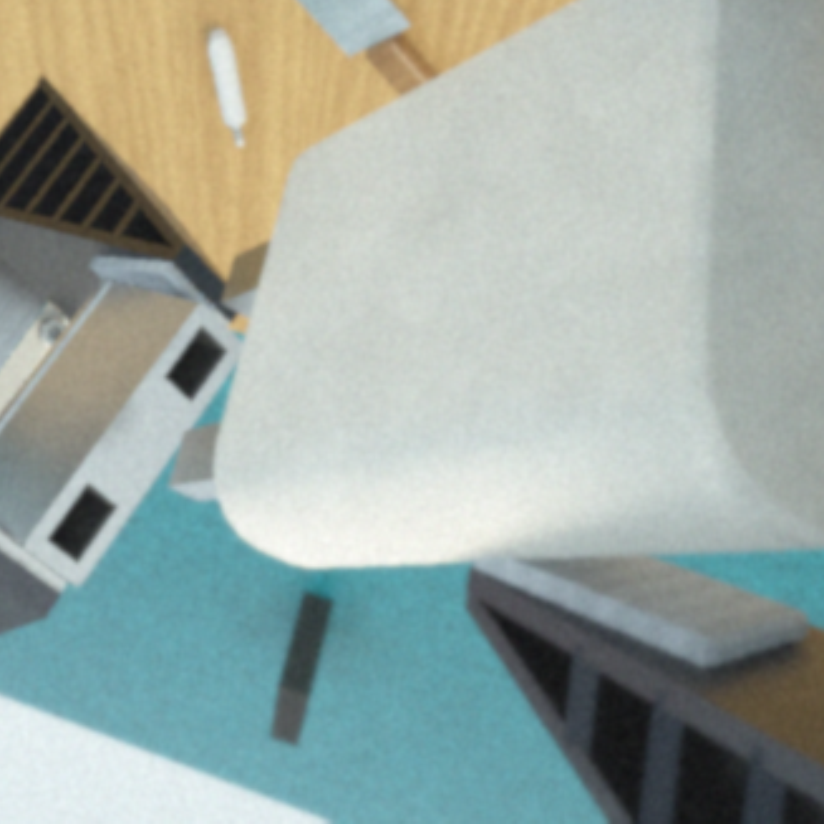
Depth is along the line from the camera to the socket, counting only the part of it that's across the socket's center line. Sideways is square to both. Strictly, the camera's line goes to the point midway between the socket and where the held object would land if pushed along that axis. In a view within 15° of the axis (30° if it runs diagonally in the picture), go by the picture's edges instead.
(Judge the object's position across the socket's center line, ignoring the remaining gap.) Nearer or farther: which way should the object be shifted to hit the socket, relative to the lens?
Nearer

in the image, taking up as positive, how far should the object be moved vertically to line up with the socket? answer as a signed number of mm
-10.3 mm

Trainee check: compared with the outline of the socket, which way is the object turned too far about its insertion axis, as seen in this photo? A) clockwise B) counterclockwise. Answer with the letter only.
B

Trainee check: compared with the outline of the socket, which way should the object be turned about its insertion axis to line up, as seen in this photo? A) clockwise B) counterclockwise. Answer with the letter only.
A

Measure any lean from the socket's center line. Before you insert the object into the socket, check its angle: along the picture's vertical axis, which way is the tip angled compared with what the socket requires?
Down

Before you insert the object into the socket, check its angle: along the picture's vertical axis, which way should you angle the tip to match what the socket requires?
Up

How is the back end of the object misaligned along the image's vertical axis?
Tilted up

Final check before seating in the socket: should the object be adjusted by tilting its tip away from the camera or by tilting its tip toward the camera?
It should be adjusted by tilting its tip 10° toward the camera.

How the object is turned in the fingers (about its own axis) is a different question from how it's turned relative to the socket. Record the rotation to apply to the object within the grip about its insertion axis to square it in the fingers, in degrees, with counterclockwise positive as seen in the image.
+24°
